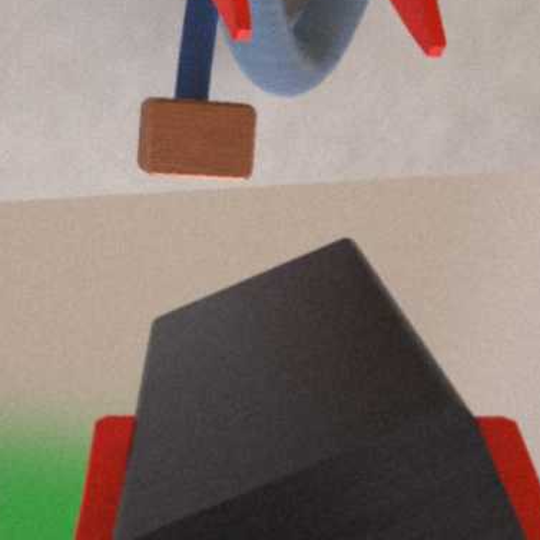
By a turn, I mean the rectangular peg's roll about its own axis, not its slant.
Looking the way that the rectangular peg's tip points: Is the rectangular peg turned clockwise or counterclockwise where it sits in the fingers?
Counterclockwise

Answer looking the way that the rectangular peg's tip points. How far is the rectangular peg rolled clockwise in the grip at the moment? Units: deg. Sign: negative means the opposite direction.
-23.5

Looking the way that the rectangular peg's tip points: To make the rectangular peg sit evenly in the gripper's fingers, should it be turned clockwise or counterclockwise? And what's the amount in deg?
Clockwise, 23.5°
